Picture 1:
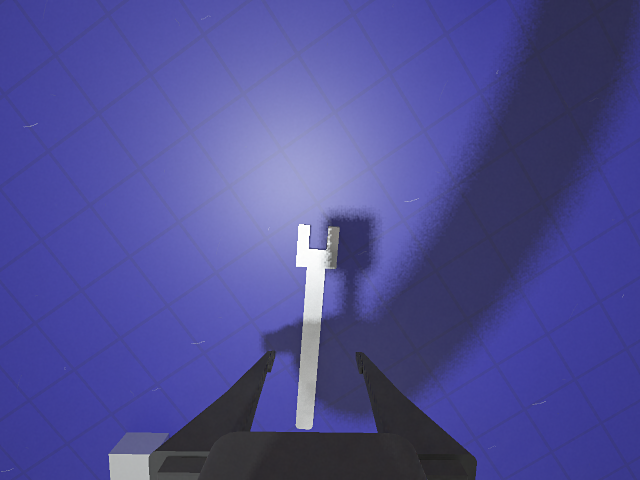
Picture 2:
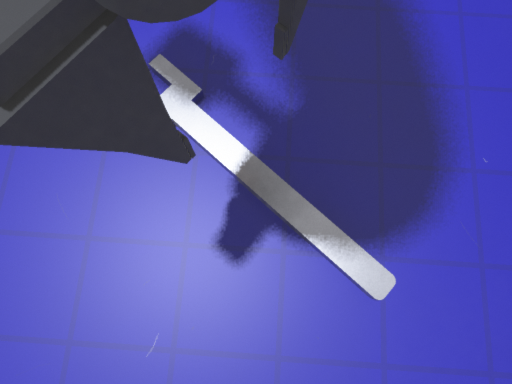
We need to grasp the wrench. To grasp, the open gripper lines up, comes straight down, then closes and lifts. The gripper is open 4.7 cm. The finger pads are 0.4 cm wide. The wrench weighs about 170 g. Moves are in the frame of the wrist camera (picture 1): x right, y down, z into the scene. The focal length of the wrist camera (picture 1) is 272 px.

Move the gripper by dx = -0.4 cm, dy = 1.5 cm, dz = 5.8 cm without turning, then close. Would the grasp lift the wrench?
Yes.

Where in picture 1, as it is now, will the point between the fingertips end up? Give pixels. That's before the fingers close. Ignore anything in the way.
(311, 342)

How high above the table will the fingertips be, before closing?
0.5 cm

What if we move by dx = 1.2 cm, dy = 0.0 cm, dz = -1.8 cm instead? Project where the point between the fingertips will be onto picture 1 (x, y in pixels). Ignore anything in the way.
(338, 369)

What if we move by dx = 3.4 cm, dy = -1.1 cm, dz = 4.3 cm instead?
(362, 315)
